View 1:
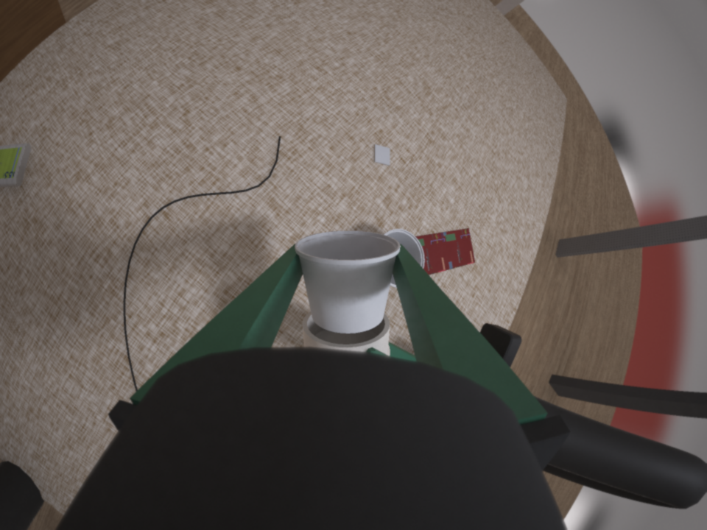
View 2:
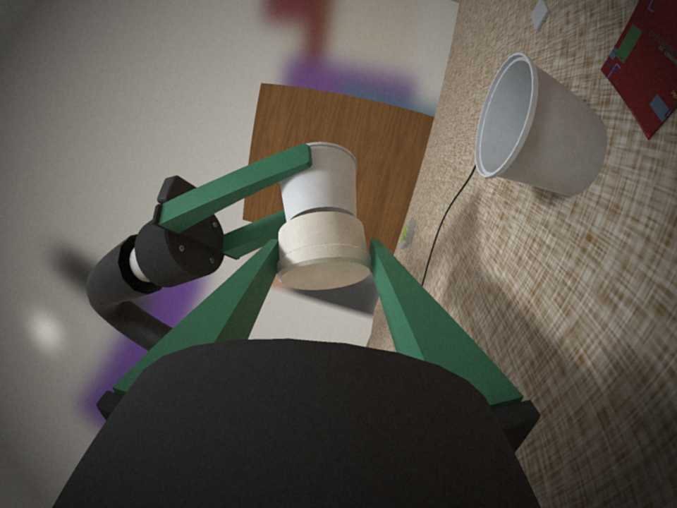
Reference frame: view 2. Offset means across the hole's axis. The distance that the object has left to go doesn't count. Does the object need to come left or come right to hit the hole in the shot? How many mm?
Left, 1.1 mm
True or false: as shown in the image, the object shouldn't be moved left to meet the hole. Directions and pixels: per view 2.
False
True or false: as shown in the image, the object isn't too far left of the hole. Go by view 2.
True
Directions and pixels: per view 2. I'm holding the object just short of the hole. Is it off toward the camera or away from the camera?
It's off toward the camera.
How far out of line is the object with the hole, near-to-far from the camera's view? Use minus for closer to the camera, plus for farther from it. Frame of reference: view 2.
-1.5 mm
